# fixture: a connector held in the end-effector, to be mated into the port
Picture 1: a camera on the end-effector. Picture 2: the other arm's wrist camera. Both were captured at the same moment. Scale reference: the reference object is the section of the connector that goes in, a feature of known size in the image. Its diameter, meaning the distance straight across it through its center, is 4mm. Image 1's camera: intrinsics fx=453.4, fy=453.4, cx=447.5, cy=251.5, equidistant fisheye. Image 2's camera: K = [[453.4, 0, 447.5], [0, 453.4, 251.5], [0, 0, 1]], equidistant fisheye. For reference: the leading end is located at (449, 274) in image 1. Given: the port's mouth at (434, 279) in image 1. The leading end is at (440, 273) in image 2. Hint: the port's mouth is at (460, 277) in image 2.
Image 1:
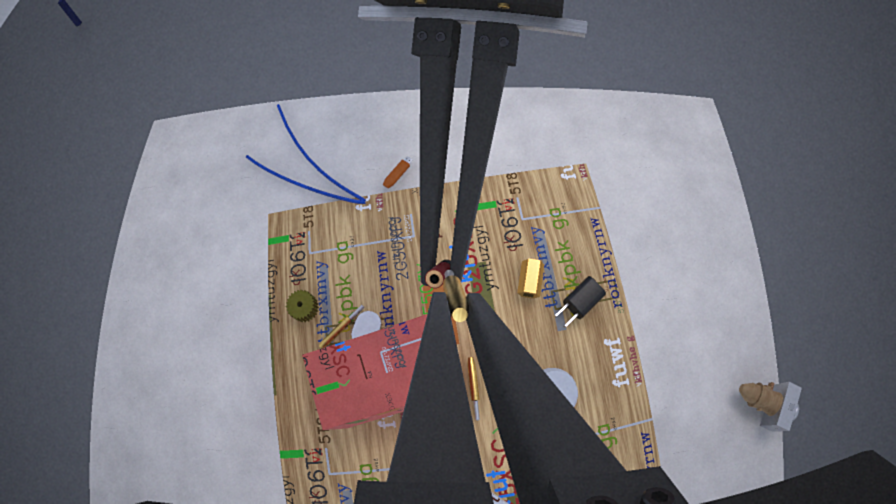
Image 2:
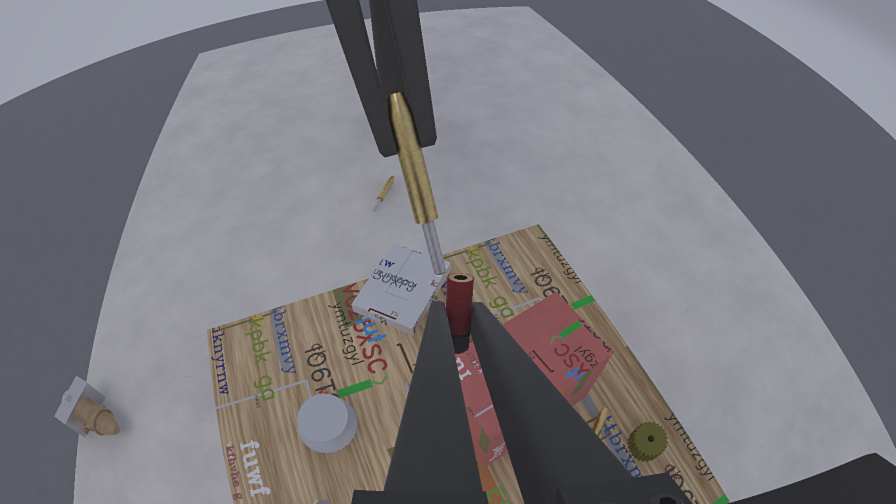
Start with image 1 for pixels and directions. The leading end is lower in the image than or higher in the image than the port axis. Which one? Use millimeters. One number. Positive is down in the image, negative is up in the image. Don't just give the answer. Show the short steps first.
Leading end at (449, 274), port at (434, 279)
Gap along the axis ≈ 3.0 mm
Pushed straight in, it lands at (450, 272)
Its miss has a component of 7.2 px up in the image
Scale that way ≈ 2.18 px/mm
Offset = 7.2 / 2.18 = 3.3 mm
Answer: -3.3

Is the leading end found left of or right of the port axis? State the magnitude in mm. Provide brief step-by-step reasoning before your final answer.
Leading end at (449, 274), port at (434, 279)
Gap along the axis ≈ 3.0 mm
Pushed straight in, it lands at (450, 272)
Its miss has a component of 16.2 px right
Scale that way ≈ 2.18 px/mm
Offset = 16.2 / 2.18 = 7.4 mm
Answer: 7.4 mm right

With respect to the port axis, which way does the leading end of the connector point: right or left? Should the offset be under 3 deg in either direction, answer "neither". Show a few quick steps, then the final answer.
Leading end at (449, 274)
50 mm back along its center line: (458, 308)
If it were straight, that would be at (417, 304)
The difference has a component of 39.6 px right
At about 2.92 px/mm, that's 39.6 / 2.92 = 13.6 mm
Its rear end leans asin(13.6 / 50) = 16° that way, so its leading end points left
Answer: Left

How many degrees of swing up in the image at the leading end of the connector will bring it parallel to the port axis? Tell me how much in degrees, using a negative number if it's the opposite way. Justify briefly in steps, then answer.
Leading end at (449, 274)
50 mm back along its center line: (458, 308)
If it were straight, that would be at (417, 304)
The difference has a component of 2.7 px down in the image
At about 2.87 px/mm, that's 2.7 / 2.87 = 0.9 mm
Its rear end leans asin(0.9 / 50) = 1° that way, so its leading end points up in the image
Answer: -1
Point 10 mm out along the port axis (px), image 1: (428, 284)
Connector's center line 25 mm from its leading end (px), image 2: (421, 197)
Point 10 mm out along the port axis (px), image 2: (462, 248)
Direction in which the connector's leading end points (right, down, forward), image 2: [0.23, 0.92, 0.33]
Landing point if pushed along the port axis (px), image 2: (440, 281)

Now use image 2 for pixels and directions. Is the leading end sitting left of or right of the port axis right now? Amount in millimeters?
6.6 mm left

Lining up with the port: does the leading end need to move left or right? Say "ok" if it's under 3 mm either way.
Right

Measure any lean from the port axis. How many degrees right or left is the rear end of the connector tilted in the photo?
16° left.
